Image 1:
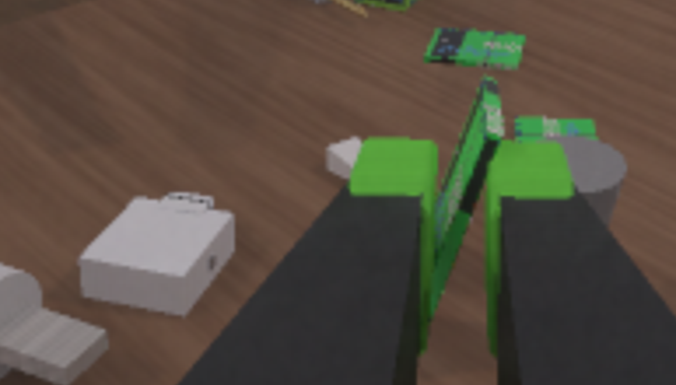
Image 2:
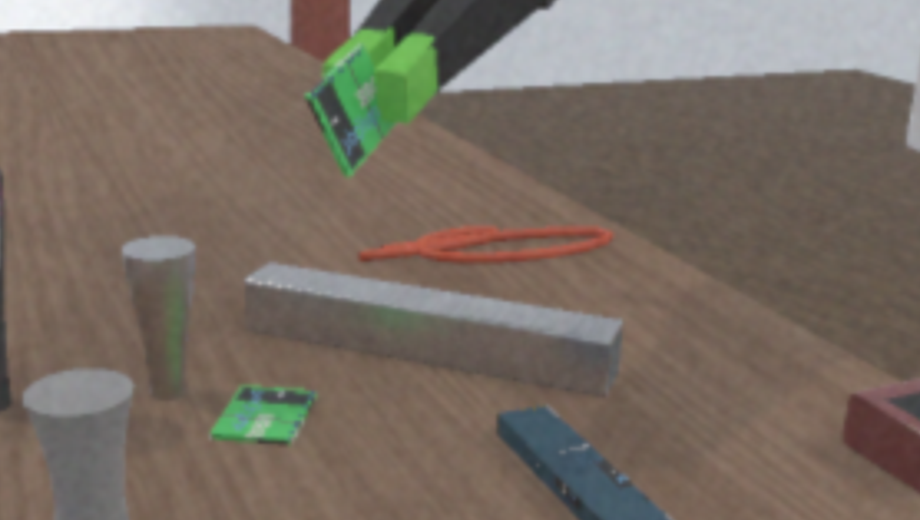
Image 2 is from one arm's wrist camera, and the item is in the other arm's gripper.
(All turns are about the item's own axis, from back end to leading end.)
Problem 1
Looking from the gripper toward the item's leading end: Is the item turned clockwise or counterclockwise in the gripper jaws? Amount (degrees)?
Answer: 20° clockwise
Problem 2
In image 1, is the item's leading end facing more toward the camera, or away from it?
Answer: Away
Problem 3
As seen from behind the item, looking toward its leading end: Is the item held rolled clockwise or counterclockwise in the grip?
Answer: Clockwise
